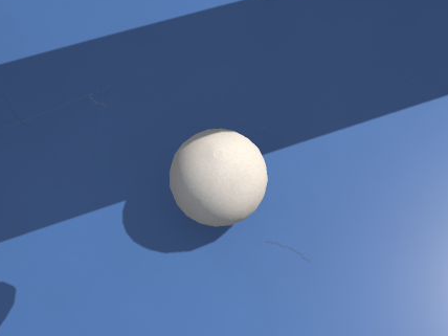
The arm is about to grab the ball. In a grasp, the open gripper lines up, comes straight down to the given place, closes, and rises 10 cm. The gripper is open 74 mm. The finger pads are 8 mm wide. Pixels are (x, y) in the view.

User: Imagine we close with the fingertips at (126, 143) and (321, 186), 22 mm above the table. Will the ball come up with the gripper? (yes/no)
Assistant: yes
